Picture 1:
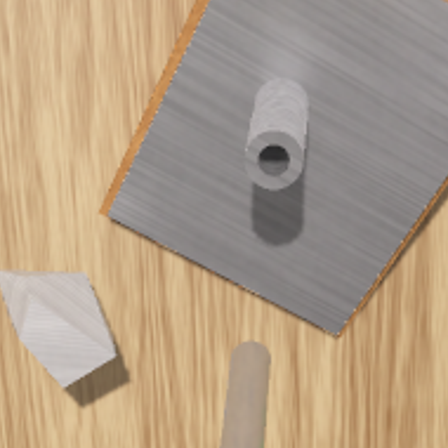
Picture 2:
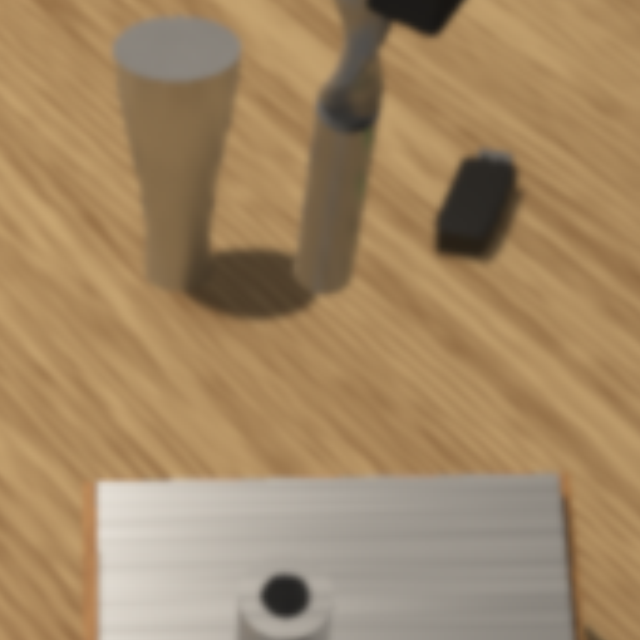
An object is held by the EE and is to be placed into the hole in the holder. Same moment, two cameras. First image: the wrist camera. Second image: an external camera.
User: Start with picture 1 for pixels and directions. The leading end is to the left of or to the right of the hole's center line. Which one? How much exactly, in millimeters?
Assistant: 0.7 mm right

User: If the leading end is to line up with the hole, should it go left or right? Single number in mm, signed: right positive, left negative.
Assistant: -0.7

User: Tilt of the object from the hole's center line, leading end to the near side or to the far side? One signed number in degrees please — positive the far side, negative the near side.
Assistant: -2
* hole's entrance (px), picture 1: [273, 160]
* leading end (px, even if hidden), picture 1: [251, 356]
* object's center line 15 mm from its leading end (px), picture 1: [246, 404]
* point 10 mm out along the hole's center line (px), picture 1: [271, 177]
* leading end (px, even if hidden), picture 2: [323, 272]
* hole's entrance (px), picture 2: [285, 595]
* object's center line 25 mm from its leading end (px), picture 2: [341, 153]
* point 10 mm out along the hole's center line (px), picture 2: [288, 565]
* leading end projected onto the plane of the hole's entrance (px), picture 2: [293, 600]
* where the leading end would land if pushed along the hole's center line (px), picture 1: [276, 165]

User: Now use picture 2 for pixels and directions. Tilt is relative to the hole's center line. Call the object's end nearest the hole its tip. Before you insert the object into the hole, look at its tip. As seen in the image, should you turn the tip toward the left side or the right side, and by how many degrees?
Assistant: The right side, 2 degrees

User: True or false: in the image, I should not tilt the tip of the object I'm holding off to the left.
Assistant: True
